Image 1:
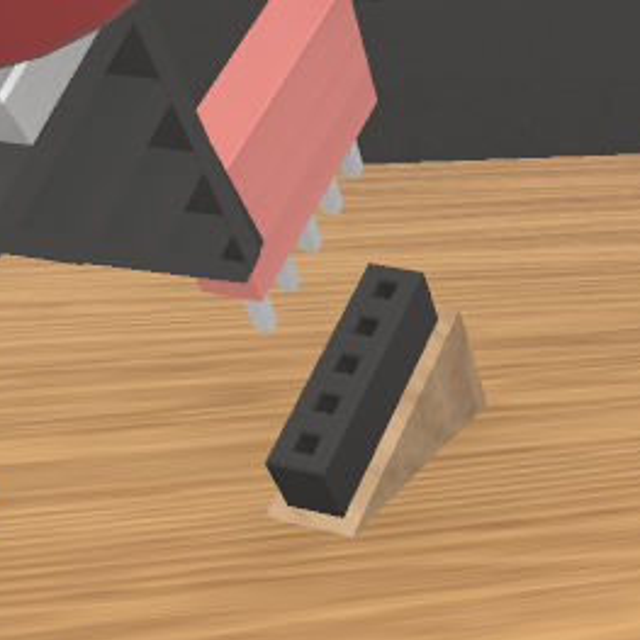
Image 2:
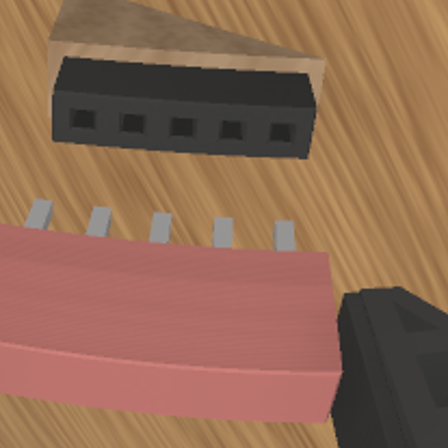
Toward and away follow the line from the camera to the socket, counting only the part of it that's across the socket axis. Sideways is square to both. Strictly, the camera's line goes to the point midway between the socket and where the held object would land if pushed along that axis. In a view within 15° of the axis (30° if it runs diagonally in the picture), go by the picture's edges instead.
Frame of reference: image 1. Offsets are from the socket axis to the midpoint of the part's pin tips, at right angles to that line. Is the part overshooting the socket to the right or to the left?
right
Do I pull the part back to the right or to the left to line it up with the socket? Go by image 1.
left
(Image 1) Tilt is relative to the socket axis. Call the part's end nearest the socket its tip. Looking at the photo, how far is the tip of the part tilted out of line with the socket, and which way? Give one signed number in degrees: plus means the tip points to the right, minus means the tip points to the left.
-2°
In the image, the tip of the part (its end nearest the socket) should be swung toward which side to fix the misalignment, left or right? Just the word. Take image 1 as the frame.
right
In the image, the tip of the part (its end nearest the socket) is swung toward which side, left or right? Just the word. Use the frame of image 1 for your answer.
left
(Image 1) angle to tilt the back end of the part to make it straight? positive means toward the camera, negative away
+2°
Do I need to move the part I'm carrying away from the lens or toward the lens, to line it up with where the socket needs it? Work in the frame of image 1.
I need to move it toward the lens.
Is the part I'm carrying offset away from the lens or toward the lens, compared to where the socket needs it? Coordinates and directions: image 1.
It's offset away from the lens.
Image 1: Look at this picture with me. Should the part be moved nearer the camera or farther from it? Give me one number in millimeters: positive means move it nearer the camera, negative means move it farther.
+1 mm
